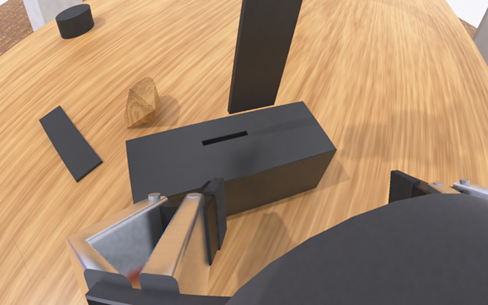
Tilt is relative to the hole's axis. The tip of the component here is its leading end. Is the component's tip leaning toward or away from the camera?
It's leaning toward the camera.
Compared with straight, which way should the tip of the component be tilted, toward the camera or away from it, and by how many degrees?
Away from the camera, 2°
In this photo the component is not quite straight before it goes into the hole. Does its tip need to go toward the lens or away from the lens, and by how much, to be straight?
Away from the lens, 2°
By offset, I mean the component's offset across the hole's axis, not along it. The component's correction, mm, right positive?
-13 mm
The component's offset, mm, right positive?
13 mm
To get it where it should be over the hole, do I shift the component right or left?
left
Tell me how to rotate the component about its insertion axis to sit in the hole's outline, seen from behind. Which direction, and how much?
Clockwise, 4 degrees
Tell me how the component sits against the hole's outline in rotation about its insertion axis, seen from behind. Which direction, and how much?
Counterclockwise, 4 degrees
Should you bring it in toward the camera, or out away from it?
In toward the camera
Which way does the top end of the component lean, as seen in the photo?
Right
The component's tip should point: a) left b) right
b
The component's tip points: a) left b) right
a
